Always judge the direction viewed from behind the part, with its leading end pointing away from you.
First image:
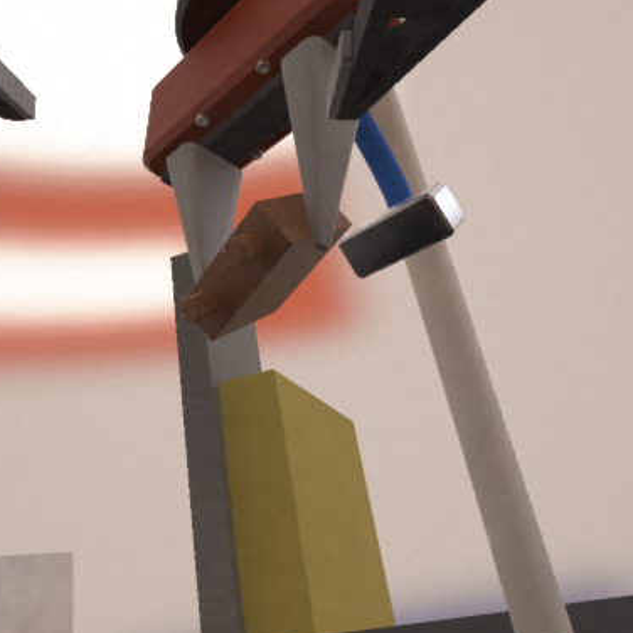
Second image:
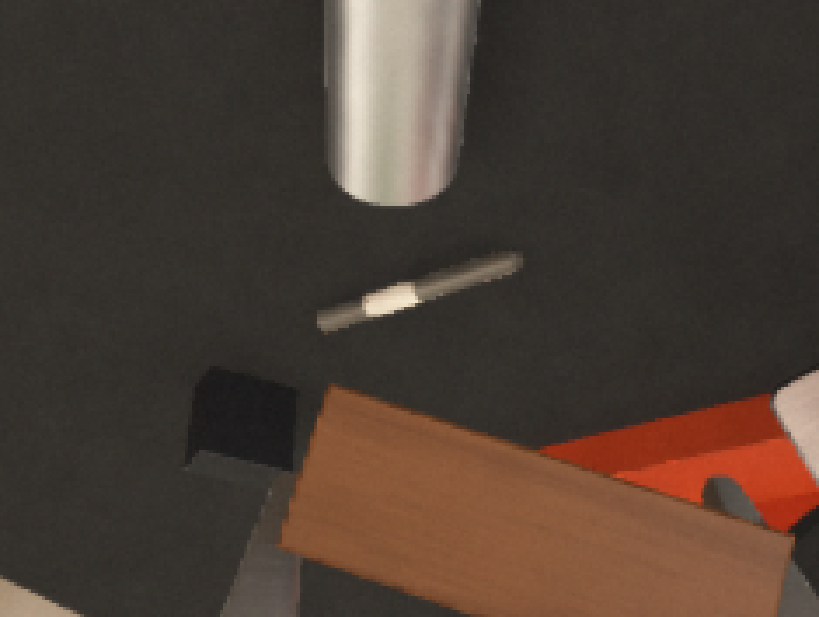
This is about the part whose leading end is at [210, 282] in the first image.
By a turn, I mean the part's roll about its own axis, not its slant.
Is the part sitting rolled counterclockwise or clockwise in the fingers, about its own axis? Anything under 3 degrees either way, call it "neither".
clockwise
